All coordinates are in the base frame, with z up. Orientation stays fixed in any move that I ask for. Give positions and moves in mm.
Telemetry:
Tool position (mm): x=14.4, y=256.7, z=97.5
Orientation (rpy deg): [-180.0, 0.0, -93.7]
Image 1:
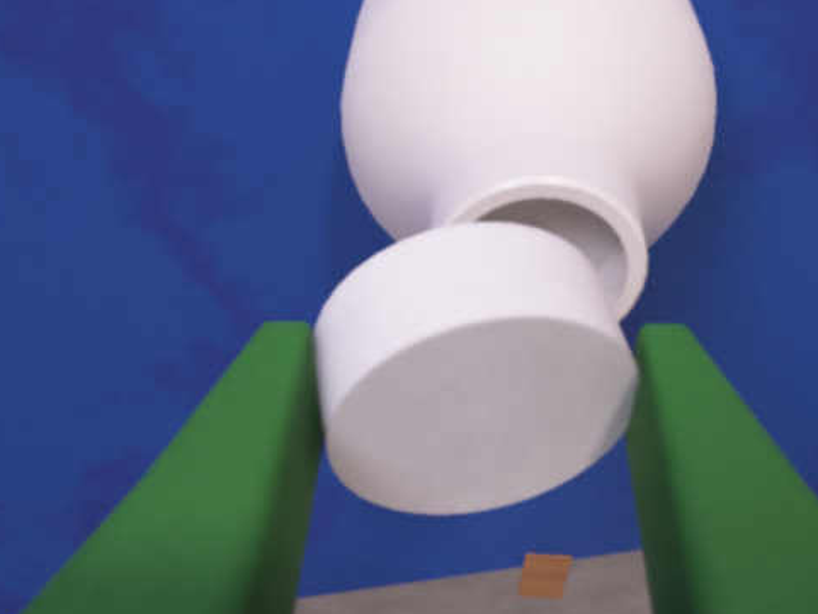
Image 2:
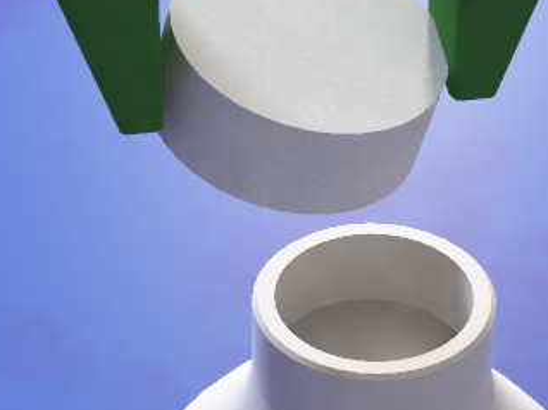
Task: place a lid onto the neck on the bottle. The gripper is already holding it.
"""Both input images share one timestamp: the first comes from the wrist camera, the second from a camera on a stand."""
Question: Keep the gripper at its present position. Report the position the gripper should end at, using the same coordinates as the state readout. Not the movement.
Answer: x=14.4, y=256.7, z=97.5
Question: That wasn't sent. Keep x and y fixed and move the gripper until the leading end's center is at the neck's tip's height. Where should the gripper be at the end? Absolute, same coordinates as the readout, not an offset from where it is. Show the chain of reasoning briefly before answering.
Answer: Now at x=14.4, y=256.7, z=97.5
Move by x=0.0, y=0.0, z=-24.7
x: 14.4 + 0.0 = 14.4
y: 256.7 + 0.0 = 256.7
z: 97.5 - 24.7 = 72.8
So: x=14.4, y=256.7, z=72.8
